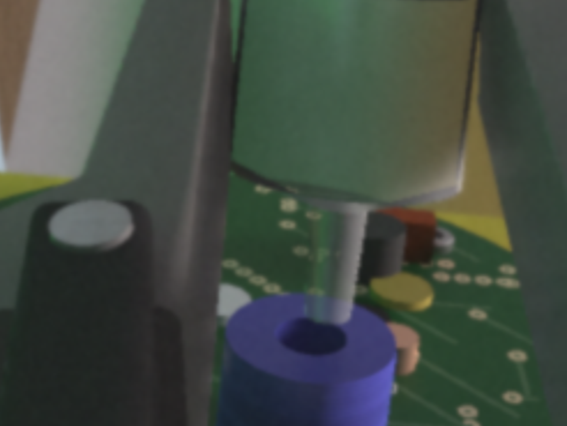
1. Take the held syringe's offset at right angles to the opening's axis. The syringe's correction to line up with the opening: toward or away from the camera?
Away
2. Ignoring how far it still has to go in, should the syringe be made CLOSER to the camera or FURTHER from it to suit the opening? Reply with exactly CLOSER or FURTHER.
FURTHER
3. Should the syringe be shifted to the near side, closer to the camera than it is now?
No
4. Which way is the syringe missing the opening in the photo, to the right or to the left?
It's missing it to the right.
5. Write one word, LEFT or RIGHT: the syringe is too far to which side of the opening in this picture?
RIGHT
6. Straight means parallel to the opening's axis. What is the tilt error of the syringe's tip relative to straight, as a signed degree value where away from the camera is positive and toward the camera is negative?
-11°
